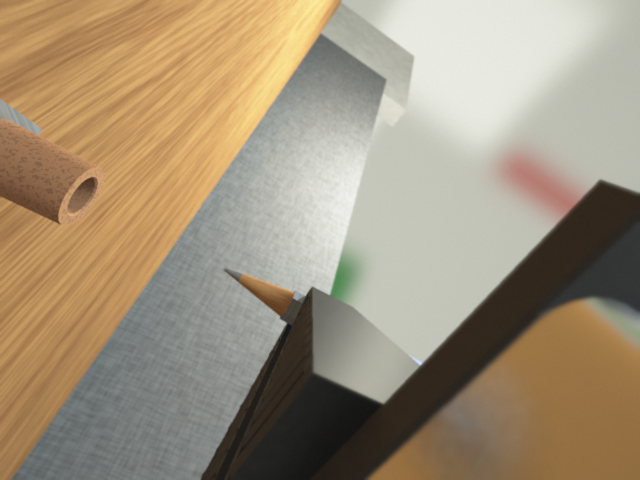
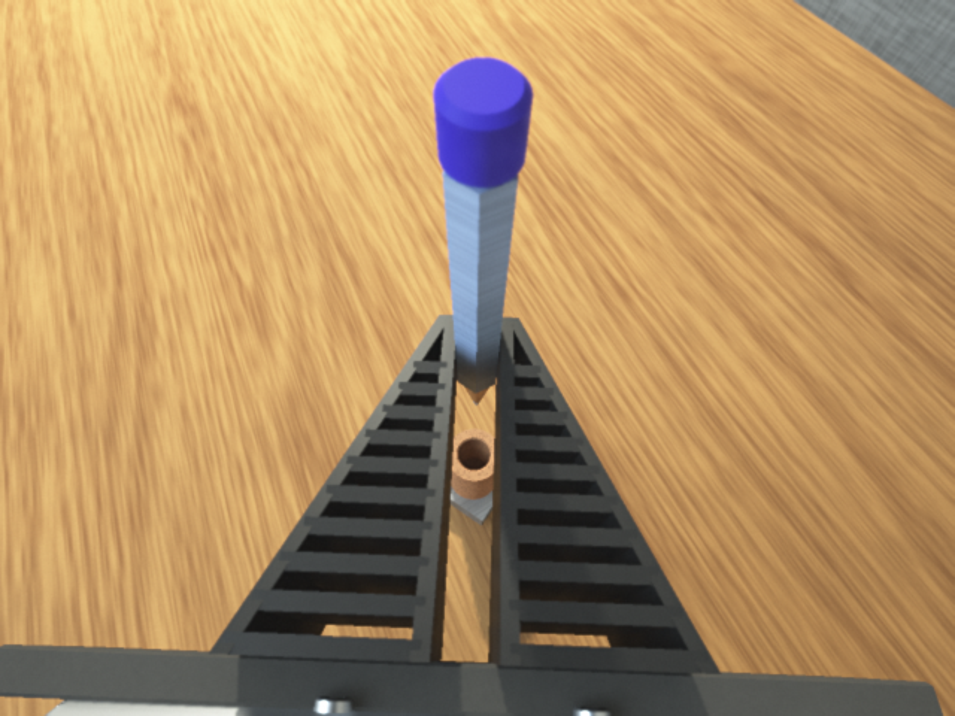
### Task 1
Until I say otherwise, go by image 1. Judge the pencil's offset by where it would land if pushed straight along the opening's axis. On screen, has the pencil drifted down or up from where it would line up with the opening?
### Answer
Down
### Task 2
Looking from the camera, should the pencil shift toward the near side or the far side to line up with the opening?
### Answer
Far side
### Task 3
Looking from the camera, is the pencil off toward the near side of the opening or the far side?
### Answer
Near side
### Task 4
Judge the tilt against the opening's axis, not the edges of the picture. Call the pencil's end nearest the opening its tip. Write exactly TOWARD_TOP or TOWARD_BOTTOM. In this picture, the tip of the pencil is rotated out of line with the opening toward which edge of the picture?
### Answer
TOWARD_TOP
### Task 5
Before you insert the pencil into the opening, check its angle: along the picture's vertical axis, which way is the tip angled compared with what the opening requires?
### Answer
Up
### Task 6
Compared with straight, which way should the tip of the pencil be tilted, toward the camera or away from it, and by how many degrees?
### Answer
Toward the camera, 6°
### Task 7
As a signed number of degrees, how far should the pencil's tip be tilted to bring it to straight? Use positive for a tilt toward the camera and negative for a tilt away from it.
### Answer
+6°
